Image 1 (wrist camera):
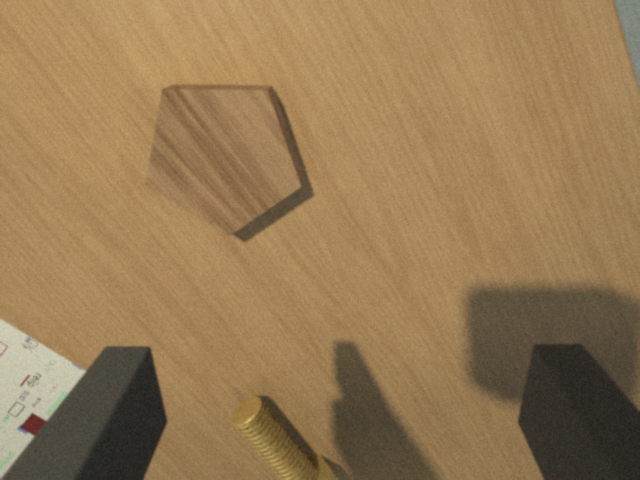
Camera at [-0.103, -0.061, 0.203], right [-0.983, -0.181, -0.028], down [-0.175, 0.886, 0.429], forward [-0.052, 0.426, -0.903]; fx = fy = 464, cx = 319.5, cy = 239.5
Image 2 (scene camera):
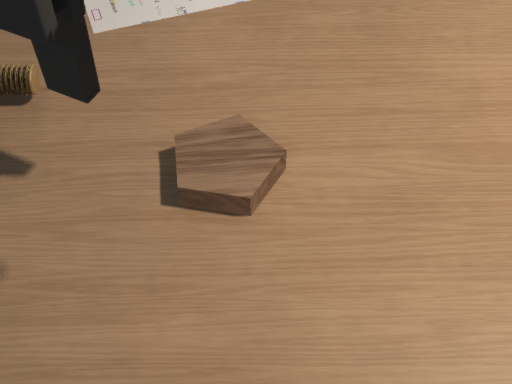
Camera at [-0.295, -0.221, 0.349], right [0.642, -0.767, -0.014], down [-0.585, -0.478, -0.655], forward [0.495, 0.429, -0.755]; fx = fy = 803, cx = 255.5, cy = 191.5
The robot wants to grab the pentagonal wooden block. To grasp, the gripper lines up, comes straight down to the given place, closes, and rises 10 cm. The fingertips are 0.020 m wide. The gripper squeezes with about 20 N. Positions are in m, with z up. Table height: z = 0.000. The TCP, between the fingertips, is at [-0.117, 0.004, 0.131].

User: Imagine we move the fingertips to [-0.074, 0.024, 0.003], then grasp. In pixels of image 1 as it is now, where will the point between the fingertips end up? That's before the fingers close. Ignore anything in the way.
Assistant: [238, 205]

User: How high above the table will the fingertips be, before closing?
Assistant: 0.003 m

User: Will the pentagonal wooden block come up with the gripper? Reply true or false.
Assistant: false

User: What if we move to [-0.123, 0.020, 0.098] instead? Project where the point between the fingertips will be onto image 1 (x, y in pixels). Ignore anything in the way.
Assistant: [347, 348]

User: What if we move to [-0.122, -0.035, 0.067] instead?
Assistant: [380, 129]

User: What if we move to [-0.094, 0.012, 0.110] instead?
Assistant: [242, 334]

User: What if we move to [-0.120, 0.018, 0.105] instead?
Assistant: [340, 356]

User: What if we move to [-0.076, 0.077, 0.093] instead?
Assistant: [176, 449]

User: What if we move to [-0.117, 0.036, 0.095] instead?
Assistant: [317, 379]

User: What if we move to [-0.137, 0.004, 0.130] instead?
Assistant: [434, 395]
